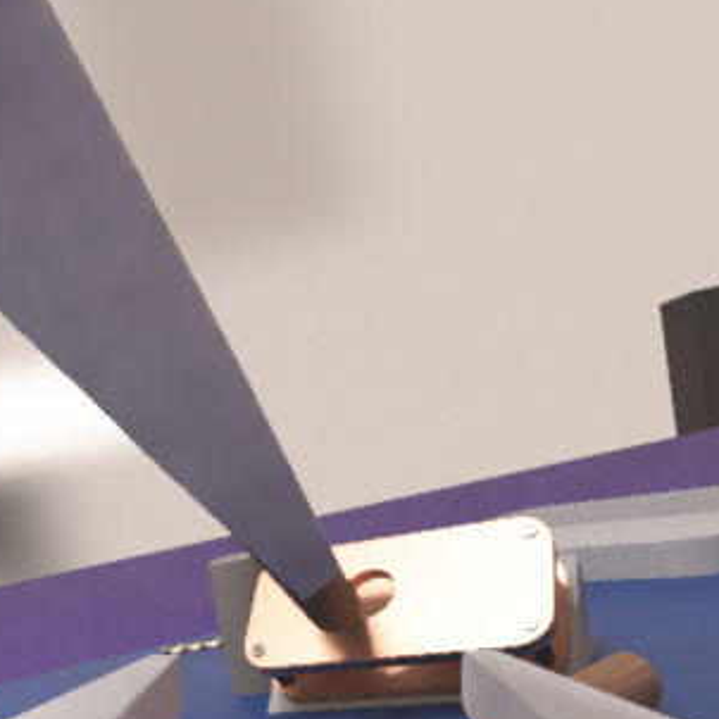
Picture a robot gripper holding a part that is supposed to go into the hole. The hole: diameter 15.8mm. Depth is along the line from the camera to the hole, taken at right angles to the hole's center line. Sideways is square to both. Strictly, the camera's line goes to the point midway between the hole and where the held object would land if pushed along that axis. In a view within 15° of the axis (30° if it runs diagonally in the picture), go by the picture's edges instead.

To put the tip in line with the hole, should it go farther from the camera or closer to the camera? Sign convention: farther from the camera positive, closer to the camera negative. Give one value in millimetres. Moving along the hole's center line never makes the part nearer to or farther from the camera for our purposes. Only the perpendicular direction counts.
0.8
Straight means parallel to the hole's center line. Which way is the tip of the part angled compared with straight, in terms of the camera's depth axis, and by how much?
Away from the camera, 16.8°
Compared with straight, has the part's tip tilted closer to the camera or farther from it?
Farther from the camera.
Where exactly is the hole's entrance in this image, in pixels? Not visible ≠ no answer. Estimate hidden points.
(367, 593)
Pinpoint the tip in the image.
(333, 606)
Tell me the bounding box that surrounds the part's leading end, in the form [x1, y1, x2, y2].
[307, 581, 360, 632]
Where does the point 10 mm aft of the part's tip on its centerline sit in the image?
(323, 593)
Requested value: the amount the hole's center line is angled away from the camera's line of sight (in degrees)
40.6°
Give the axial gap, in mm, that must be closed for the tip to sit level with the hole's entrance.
4.4 mm
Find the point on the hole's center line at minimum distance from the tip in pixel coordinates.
(361, 584)
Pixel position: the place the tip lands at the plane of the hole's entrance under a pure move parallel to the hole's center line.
(340, 615)
